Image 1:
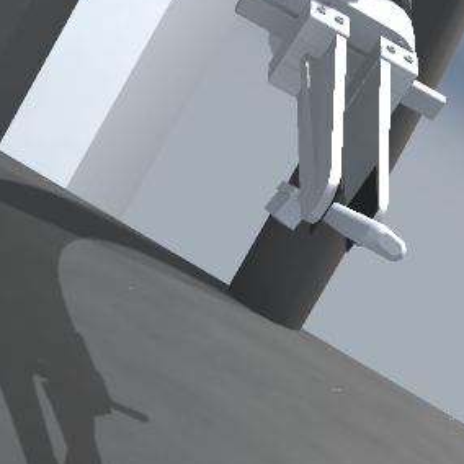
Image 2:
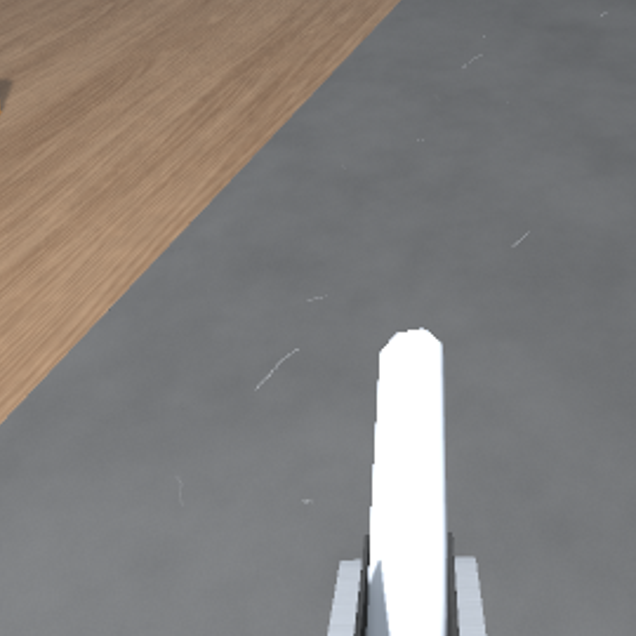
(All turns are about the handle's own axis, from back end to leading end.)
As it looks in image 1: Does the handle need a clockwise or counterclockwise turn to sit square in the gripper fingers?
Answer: counterclockwise

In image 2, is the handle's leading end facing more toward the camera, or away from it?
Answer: away

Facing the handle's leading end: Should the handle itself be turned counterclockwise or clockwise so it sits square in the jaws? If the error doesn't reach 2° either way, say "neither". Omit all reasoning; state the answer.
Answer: counterclockwise

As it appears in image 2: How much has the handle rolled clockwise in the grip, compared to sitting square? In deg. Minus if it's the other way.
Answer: -14.5

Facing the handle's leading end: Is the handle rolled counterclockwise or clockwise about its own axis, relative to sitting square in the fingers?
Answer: clockwise
